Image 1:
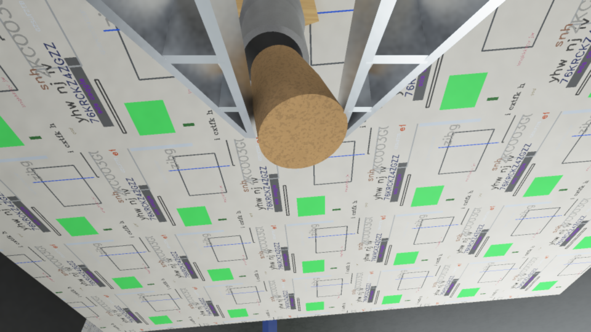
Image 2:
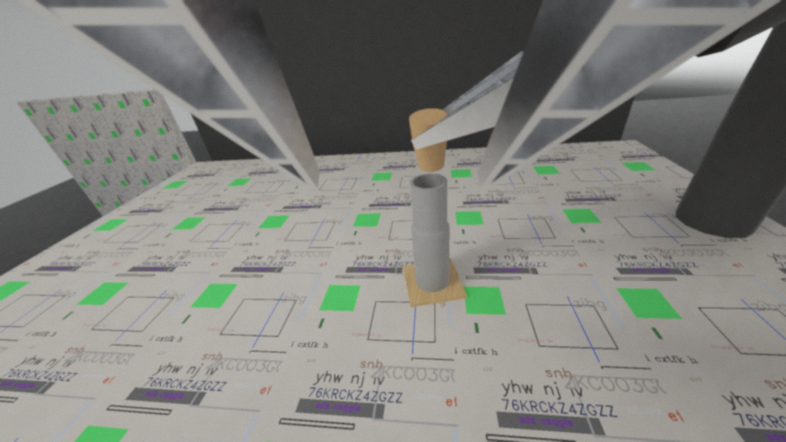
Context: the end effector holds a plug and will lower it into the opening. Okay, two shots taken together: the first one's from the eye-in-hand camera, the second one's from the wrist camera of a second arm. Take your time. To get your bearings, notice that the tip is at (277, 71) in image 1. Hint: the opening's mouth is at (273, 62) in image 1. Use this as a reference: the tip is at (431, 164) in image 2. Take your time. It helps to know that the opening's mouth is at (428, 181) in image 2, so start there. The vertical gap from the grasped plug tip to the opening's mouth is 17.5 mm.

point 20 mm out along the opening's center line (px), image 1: (273, 82)
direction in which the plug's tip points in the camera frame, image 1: [-0.23, -0.67, 0.71]
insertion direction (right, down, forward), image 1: [-0.06, -0.67, 0.74]
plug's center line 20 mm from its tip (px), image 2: (430, 145)
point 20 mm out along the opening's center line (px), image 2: (427, 161)
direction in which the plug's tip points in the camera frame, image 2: [0.14, 0.73, 0.67]
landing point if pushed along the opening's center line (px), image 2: (432, 182)
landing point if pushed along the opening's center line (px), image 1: (277, 55)

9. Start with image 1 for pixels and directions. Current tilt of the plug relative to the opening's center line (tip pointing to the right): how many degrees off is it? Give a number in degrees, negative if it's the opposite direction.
-10

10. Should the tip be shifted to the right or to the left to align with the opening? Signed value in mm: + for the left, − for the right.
2

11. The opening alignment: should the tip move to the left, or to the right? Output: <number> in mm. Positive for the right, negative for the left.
-2

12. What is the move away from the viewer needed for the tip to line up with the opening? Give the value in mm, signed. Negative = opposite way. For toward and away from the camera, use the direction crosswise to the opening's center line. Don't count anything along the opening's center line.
4

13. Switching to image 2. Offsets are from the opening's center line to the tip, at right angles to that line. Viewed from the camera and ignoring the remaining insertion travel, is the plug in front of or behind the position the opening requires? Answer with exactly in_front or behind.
in_front
